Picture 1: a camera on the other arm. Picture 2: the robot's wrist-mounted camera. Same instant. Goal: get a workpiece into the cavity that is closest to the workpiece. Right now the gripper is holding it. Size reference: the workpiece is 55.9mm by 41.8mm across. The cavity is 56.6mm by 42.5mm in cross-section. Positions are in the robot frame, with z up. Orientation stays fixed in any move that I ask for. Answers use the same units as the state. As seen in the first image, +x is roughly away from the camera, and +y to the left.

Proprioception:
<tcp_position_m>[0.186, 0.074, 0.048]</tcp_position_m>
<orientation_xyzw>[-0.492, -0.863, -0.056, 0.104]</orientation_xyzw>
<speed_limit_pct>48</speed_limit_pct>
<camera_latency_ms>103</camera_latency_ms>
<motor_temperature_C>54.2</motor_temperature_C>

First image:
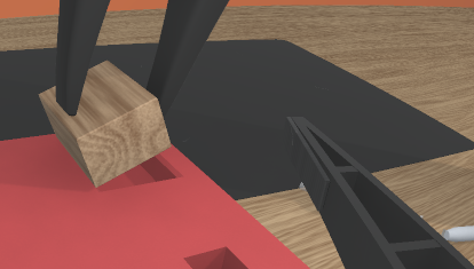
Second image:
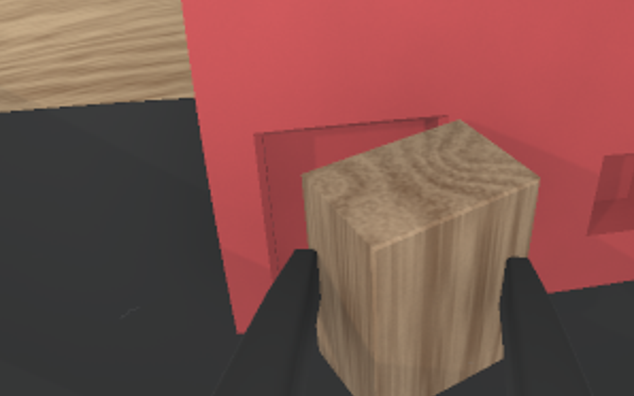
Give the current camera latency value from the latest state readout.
103 ms
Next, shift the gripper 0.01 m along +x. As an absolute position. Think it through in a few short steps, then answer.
Now at [0.186, 0.074, 0.048]
Move by [0.010, 0.000, 0.000]
x: 0.186 + 0.010 = 0.196
y: 0.074 + 0.000 = 0.074
z: 0.048 + 0.000 = 0.048
Answer: [0.196, 0.074, 0.048]
